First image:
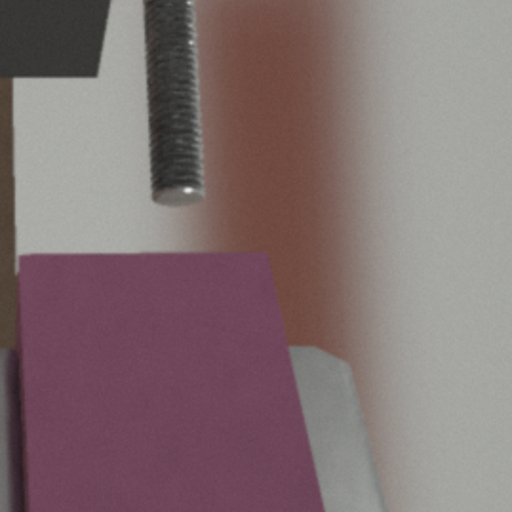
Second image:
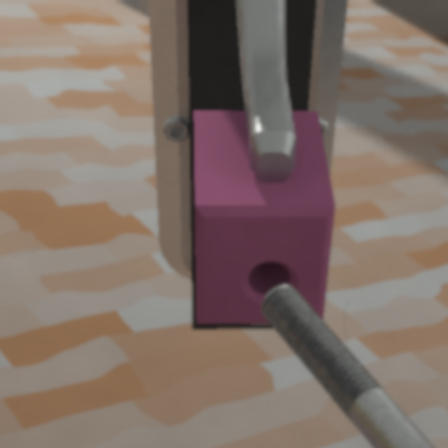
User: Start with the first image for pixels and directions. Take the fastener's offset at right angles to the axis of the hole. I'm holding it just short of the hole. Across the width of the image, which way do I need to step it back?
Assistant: To the left.
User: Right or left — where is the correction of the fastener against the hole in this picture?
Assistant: Left
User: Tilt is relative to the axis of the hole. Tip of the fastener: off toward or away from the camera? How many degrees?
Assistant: Away, 24.8°
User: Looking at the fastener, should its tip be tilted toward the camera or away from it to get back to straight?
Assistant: toward
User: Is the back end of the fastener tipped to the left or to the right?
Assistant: right
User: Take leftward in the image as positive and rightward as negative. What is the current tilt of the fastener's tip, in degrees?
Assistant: 5.3°
